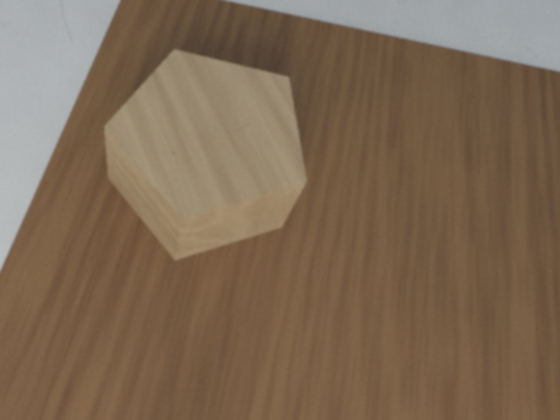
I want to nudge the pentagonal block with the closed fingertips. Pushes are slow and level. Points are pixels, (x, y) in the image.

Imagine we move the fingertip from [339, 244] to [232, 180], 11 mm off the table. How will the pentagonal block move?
It slides along with almost no turn.
